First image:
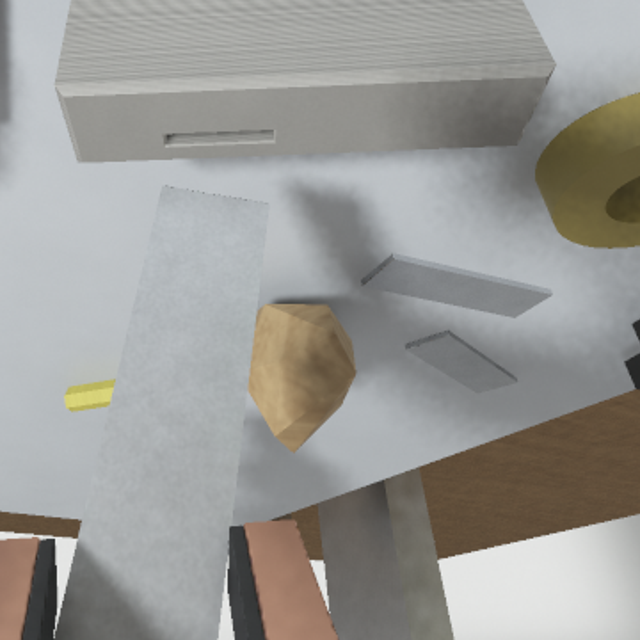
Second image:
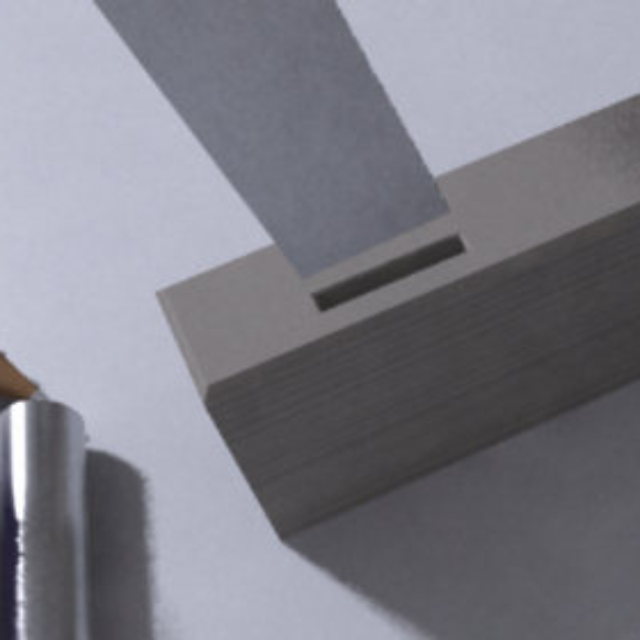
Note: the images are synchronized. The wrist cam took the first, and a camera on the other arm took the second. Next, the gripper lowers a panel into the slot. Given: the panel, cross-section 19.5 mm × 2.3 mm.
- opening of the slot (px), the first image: (219,138)
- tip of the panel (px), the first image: (215,197)
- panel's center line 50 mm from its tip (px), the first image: (160,505)
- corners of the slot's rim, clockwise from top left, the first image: (164,135), (274,130), (273,141), (166,146)
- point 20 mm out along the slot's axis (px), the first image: (222,229)
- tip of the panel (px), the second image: (374,239)
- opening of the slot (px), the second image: (390,271)
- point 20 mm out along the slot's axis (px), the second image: (351,155)
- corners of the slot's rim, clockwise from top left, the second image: (313,294), (458,233), (467,249), (321,310)
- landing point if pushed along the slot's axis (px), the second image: (394,296)
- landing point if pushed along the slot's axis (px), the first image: (214,153)

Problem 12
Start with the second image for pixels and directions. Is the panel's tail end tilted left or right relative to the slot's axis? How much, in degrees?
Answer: left, 9 degrees

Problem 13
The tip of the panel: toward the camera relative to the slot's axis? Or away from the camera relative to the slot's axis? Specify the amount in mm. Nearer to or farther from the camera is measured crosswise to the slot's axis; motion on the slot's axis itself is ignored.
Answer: toward, 4.2 mm

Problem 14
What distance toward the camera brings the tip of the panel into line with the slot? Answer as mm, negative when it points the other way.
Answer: -4.2

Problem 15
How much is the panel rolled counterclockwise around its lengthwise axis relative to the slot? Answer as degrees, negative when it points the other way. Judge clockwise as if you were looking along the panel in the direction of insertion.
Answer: -7

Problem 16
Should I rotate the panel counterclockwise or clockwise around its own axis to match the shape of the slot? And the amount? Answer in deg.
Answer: counterclockwise, 7 degrees

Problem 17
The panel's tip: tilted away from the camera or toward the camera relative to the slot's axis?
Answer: away

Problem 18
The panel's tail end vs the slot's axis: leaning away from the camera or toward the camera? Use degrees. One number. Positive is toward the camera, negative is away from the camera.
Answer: +4
